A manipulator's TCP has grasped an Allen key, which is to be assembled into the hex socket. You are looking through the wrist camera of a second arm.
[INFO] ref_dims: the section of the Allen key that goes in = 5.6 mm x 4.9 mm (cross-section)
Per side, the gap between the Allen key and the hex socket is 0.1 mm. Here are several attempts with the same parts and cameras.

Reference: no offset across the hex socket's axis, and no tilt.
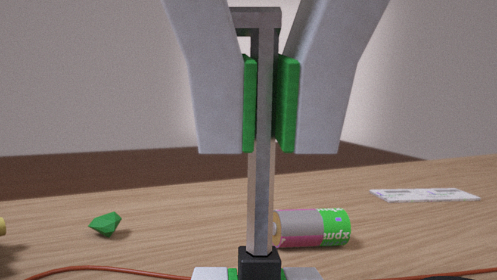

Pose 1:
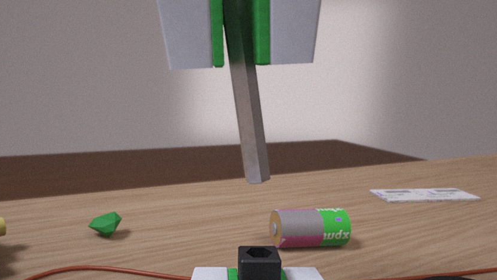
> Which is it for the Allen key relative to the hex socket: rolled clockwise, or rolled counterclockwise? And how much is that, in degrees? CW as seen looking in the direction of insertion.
21.7° clockwise
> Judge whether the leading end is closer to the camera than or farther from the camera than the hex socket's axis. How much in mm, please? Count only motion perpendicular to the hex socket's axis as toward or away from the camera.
3 mm farther
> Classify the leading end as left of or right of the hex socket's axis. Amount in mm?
1 mm left

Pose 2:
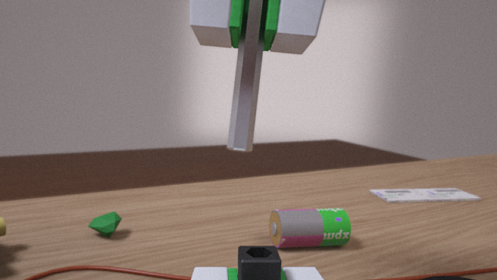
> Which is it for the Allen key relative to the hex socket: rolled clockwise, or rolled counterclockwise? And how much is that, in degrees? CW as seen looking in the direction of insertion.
4.5° clockwise
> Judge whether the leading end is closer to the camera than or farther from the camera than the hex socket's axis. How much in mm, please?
5 mm farther
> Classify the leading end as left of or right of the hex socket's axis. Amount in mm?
5 mm left
